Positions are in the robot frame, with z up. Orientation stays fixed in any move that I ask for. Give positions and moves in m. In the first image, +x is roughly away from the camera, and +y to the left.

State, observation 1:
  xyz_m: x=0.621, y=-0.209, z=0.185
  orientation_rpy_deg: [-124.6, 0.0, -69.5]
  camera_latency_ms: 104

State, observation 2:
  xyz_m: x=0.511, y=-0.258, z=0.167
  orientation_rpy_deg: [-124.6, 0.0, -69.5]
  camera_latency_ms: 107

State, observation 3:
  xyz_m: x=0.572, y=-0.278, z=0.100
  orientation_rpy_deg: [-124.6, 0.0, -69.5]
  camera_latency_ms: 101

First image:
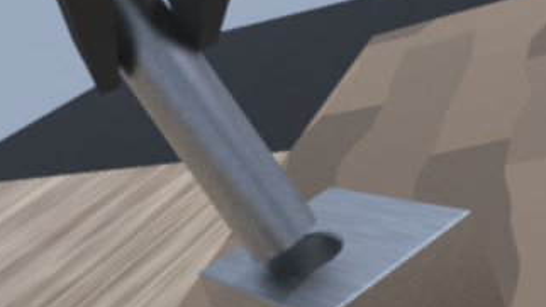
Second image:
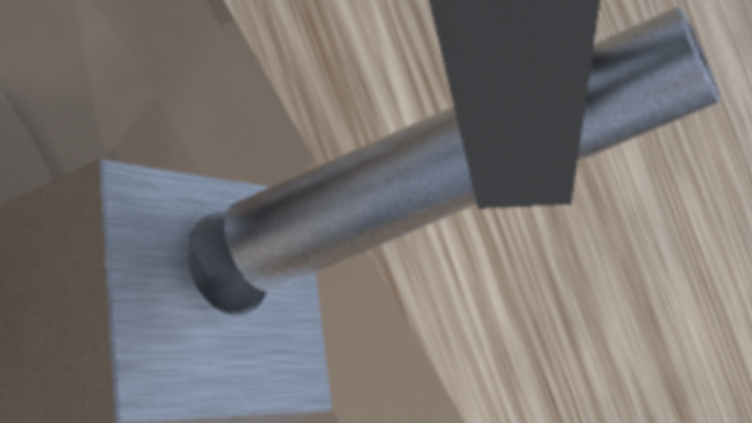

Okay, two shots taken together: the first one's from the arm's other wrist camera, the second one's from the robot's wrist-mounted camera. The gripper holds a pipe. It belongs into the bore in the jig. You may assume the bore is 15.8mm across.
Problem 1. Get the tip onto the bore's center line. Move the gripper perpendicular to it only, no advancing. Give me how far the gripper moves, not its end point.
x=0.000, y=-0.002, z=0.000
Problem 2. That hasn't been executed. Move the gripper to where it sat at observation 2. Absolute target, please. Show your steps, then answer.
Now at x=0.572, y=-0.278, z=0.100
Move by x=-0.061, y=0.020, z=0.067
x: 0.572 - 0.061 = 0.511
y: -0.278 + 0.020 = -0.258
z: 0.100 + 0.067 = 0.167
Answer: x=0.511, y=-0.258, z=0.167
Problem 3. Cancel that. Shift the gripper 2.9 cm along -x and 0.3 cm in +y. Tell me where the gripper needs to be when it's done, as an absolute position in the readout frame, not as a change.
x=0.543, y=-0.275, z=0.100
